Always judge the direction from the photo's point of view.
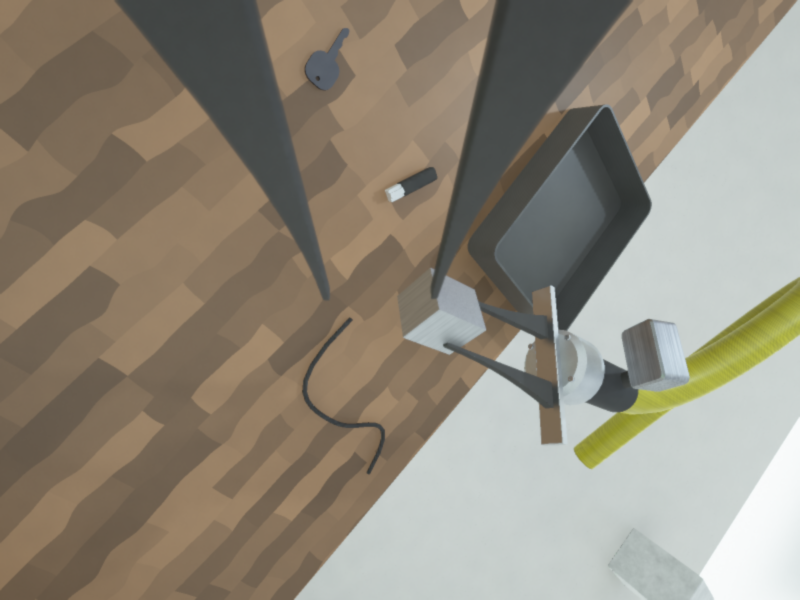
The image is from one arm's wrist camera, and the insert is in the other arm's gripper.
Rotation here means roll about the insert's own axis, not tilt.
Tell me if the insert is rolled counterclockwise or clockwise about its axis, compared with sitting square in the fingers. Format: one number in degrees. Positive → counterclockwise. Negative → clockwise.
17
